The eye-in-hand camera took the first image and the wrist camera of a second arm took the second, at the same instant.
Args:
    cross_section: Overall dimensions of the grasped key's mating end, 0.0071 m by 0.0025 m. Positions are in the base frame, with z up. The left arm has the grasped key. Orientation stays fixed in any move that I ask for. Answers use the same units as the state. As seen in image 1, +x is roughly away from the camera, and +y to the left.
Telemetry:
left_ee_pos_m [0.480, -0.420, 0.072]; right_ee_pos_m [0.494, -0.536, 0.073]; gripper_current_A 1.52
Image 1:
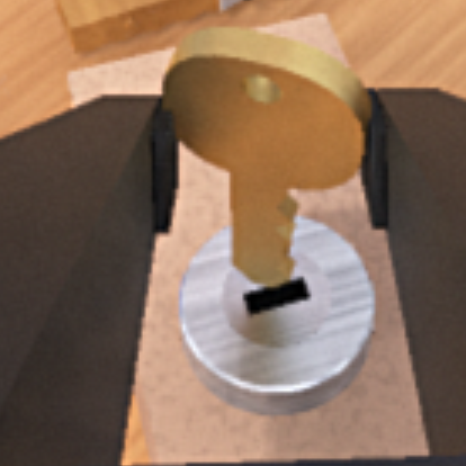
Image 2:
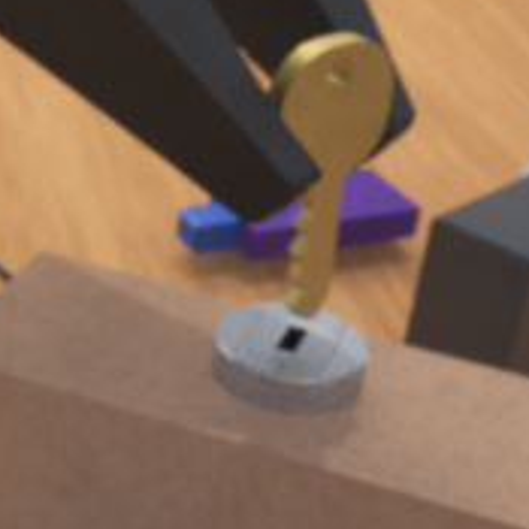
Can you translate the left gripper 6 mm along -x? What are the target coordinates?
[0.474, -0.420, 0.072]

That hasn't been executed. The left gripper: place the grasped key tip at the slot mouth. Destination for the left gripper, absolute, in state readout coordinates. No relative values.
[0.479, -0.421, 0.068]
